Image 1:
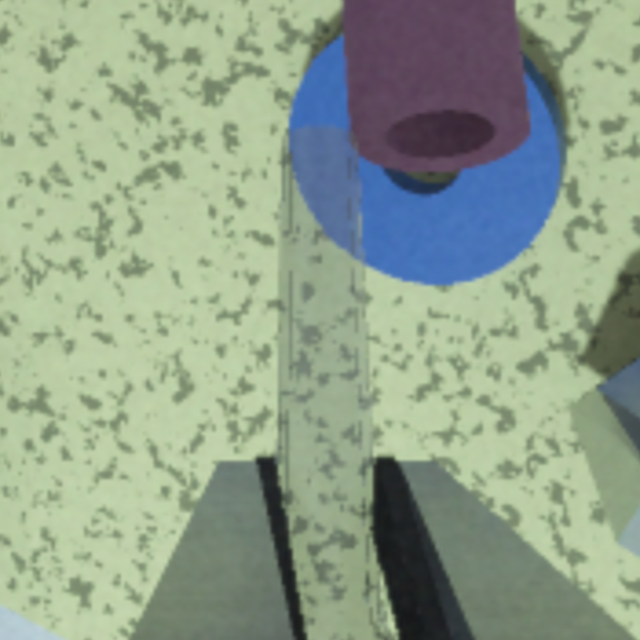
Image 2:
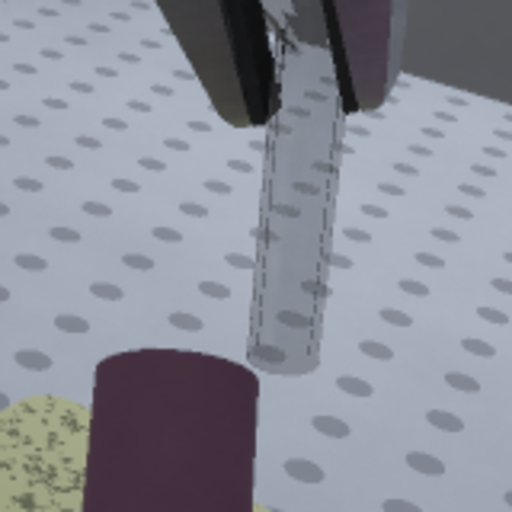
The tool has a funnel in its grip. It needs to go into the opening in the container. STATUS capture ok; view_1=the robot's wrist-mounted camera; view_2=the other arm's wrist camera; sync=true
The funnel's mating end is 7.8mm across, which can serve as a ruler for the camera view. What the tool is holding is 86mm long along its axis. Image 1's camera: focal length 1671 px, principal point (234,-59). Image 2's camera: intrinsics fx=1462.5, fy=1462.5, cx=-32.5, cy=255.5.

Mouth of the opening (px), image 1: (440,135)
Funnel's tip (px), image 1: (319,139)
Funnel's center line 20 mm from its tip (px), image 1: (323,382)
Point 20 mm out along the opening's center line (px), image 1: (461,368)
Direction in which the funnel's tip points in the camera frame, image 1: [0.01, -0.89, 0.46]
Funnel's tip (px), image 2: (282,361)
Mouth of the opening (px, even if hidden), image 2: (176,377)
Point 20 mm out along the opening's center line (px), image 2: (190,186)
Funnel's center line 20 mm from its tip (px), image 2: (300,172)
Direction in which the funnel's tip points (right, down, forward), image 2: [-0.19, 0.87, -0.45]
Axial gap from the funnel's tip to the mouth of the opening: 0.9 mm
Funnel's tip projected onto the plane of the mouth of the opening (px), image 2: (281,370)
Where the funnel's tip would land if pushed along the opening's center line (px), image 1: (319,130)
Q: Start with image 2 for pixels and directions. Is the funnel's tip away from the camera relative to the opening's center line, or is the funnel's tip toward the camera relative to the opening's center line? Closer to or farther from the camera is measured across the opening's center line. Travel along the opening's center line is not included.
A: Toward
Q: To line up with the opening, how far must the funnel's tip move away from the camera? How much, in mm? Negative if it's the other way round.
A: 4.2
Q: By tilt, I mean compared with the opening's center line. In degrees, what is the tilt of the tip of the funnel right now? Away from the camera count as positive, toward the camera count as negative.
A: -4°
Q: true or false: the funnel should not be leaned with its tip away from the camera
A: false
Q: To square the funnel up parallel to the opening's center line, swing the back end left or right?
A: Left
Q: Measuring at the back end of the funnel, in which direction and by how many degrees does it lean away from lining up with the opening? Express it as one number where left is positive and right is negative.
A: -3°
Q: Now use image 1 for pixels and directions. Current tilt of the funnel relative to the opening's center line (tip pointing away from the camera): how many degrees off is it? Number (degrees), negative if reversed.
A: -5
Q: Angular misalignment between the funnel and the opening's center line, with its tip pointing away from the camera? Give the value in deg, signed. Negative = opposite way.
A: -5
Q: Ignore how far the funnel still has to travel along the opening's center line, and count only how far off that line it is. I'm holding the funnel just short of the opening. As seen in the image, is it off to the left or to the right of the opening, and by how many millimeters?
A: To the left, 10.0 mm
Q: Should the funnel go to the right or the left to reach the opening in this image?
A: The right
